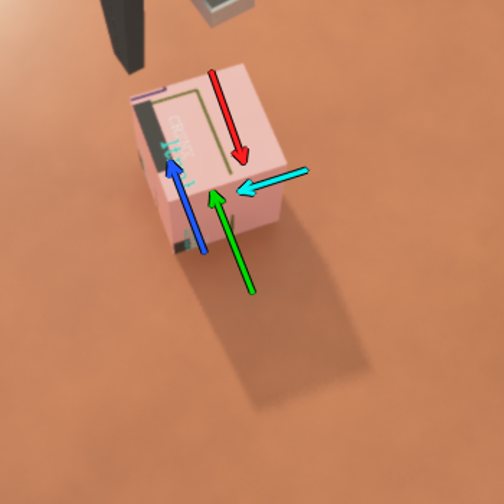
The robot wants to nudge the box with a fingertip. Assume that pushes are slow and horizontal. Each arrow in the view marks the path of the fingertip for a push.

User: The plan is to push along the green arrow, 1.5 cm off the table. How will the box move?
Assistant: It slides along with almost no turn.
